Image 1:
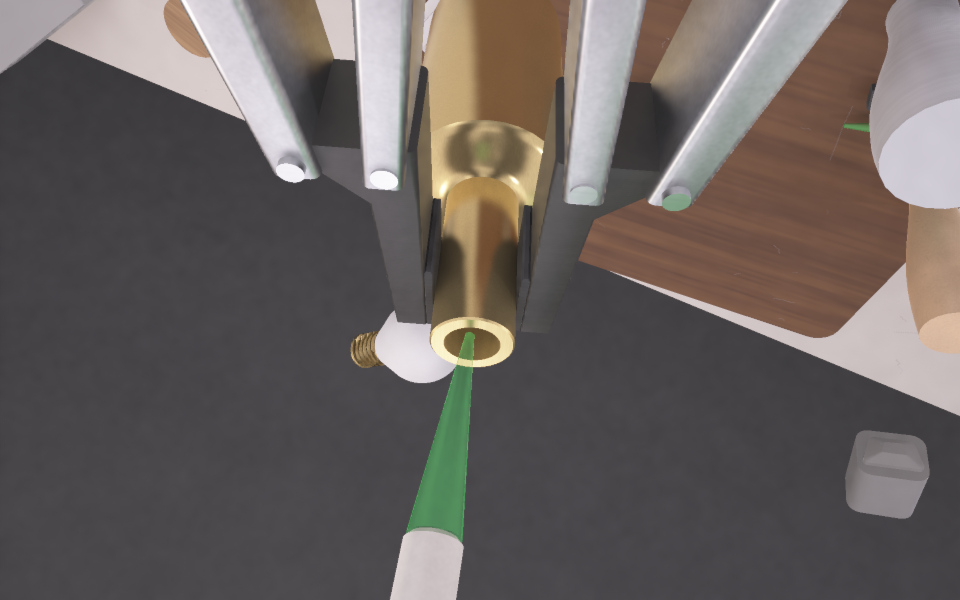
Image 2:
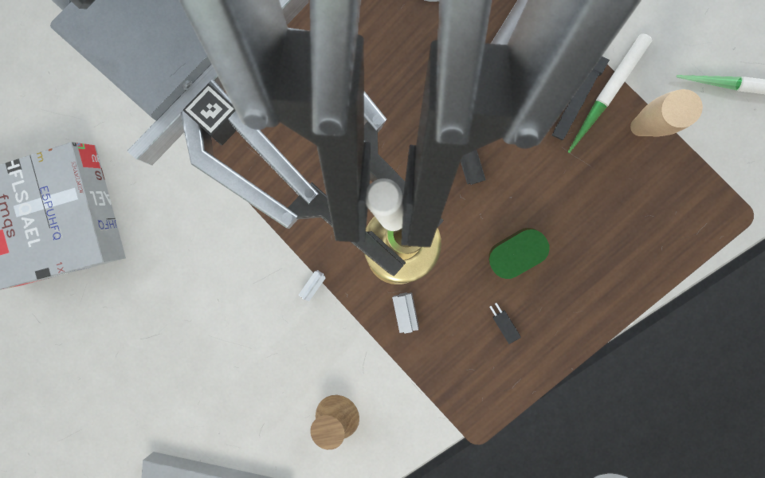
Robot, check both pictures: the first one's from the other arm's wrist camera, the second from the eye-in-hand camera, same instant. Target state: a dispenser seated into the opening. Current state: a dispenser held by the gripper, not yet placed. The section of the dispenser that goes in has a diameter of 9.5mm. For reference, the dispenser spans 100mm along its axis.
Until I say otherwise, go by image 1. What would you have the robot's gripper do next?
Tilt the dispenser's back end 4 degrees right, pivoting on its tip. Move the dispenser 5.2 mm away from the camera. Then slide it straight in.
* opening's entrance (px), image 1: (472, 344)
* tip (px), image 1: (469, 334)
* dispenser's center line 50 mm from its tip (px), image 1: (426, 581)
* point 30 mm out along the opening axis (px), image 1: (462, 475)
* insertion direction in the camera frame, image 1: [0.05, -0.78, 0.62]
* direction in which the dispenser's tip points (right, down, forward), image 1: [0.13, -0.75, 0.64]
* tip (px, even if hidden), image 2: (397, 227)
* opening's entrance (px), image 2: (406, 233)
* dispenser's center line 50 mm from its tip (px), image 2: (392, 215)
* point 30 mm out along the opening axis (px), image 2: (410, 225)
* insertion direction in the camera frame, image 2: [-0.01, 0.10, 1.00]
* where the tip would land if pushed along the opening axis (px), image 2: (397, 227)
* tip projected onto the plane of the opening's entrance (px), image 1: (470, 330)
